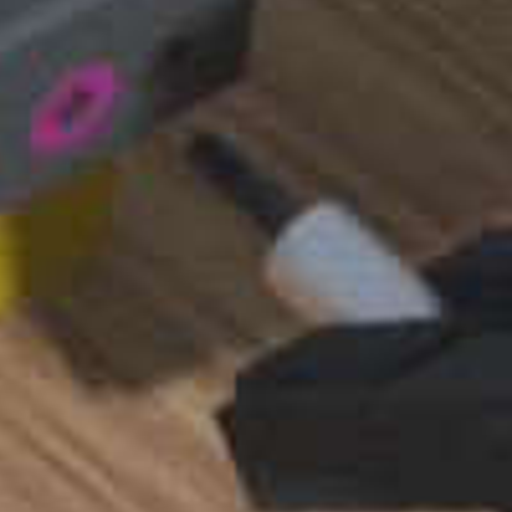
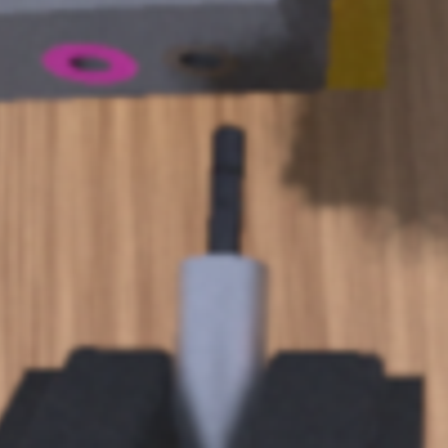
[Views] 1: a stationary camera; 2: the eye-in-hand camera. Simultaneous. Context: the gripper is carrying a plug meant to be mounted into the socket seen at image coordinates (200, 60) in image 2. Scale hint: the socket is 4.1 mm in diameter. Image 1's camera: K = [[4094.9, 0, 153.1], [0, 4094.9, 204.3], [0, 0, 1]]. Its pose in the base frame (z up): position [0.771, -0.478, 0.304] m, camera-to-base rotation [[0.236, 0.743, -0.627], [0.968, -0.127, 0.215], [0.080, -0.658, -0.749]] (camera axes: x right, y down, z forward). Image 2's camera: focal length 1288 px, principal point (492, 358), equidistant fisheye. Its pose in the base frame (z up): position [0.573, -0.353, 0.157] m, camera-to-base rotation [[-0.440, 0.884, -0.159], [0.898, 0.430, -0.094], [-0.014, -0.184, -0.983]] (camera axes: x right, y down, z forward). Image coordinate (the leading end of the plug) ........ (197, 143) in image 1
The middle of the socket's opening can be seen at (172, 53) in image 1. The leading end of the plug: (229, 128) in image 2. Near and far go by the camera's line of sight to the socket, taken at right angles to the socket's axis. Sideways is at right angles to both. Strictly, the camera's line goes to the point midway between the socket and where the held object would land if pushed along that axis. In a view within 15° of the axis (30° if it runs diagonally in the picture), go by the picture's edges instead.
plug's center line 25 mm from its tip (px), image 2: (220, 382)
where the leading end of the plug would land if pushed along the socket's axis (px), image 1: (173, 119)
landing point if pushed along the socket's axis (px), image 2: (232, 96)
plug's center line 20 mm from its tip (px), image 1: (351, 287)
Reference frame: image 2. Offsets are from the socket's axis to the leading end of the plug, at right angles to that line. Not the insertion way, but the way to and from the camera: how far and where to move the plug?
8.5 mm closer to the camera
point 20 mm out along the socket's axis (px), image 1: (324, 198)
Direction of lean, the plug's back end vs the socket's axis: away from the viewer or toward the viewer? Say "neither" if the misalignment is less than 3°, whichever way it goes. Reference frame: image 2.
neither
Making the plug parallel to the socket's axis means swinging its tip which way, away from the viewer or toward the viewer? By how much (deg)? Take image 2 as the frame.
away, 1°
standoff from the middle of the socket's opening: 3.3 mm
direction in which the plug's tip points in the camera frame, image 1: [-0.64, -0.62, 0.45]
